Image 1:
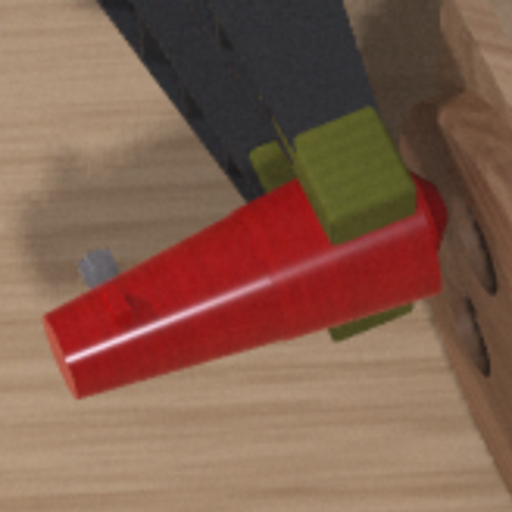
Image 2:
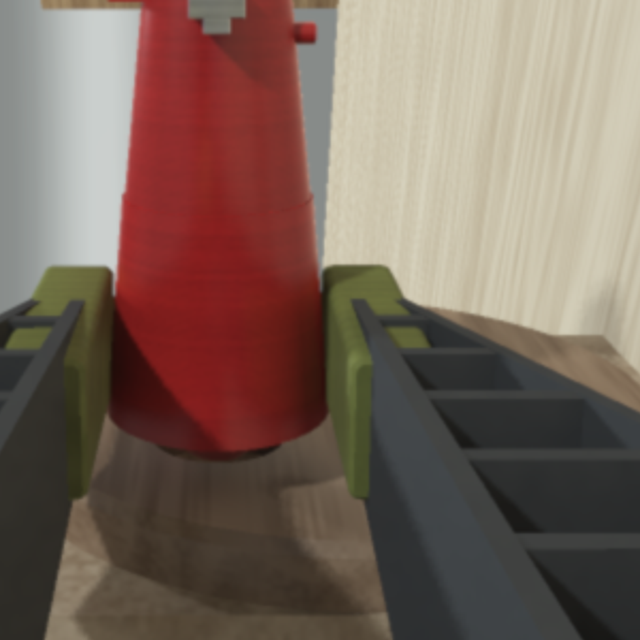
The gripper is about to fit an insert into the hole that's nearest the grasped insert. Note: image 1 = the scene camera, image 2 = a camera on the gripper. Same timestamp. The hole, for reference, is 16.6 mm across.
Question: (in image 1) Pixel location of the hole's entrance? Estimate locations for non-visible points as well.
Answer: x=474, y=244

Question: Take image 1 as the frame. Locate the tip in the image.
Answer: x=439, y=202

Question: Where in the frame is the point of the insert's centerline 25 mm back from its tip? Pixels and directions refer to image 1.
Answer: x=293, y=262

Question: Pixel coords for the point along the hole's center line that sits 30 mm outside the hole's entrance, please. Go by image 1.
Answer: x=298, y=316

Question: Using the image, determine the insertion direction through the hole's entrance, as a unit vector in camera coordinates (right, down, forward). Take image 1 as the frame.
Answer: [0.91, -0.39, 0.12]

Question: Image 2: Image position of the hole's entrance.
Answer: x=218, y=434

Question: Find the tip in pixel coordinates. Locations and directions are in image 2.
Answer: x=218, y=449

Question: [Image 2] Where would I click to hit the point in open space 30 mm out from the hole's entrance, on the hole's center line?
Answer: x=218, y=203

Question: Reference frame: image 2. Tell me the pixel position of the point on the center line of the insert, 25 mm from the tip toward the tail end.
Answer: x=217, y=247

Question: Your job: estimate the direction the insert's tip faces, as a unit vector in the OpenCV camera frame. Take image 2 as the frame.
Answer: [0.00, 0.97, 0.22]

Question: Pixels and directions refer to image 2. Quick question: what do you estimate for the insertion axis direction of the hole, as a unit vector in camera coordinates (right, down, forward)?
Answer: [0.00, 0.97, 0.22]

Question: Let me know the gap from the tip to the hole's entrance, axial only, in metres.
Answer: 0.0019

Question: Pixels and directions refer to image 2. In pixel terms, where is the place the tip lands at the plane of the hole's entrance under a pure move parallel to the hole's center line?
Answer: x=218, y=464

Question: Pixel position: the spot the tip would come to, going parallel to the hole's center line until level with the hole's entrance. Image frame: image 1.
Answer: x=450, y=198

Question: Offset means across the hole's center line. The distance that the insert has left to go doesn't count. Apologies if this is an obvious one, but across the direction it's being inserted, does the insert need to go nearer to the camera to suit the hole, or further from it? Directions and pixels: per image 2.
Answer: further

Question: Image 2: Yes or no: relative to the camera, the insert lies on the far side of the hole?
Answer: No

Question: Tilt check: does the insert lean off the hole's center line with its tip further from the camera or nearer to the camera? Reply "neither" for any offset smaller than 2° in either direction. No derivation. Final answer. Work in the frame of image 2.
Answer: neither

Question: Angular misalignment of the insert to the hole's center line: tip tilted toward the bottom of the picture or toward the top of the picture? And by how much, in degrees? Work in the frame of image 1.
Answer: 0.0°
